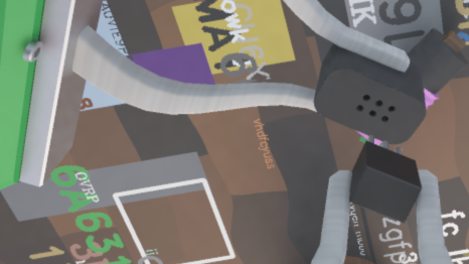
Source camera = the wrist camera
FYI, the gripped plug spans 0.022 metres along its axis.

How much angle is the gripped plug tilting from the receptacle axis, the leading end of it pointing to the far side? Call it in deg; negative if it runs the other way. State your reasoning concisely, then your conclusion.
Leading end at [381, 150]
20 mm back along its center line: [385, 190]
If it were straight, that would be at [380, 219]
The difference has a component of 23.9 px to the near side
At about 3.6 px/mm, that's 23.9 / 3.6 = 6.6 mm
Its back end leans asin(6.6 / 20) = 19° that way, so its leading end points to the far side
=> 19

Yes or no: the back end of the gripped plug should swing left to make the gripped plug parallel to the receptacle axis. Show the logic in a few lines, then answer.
Leading end at [381, 150]
20 mm back along its center line: [385, 190]
If it were straight, that would be at [380, 219]
The difference has a component of 3.7 px right
At about 5.15 px/mm, that's 3.7 / 5.15 = 0.7 mm
Its back end leans asin(0.7 / 20) = 2° that way, so its leading end points left
=> Yes

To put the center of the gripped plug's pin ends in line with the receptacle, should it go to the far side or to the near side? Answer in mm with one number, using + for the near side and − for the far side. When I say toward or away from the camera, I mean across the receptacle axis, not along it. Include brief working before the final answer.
Leading end at [381, 150], receptacle at [375, 108]
Gap along the axis ≈ 10.5 mm
Pushed straight in, it lands at [382, 121]
Its miss has a component of 12.6 px to the far side
Scale that way ≈ 3.21 px/mm
Offset = 12.6 / 3.21 = 3.9 mm
=> 3.9

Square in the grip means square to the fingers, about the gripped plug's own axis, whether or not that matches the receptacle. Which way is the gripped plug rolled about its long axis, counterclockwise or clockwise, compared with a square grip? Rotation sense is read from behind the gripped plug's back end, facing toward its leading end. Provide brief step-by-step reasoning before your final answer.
Across its leading end, its midline runs from [366, 143] to [397, 156]
Square in the fingers, that would run from [364, 150] to [399, 149]
So it's rolled about 25° clockwise
=> Clockwise

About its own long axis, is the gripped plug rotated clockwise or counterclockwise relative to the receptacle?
Counterclockwise

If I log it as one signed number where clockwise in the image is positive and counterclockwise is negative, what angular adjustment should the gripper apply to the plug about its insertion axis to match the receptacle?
4°
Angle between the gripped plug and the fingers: 20°
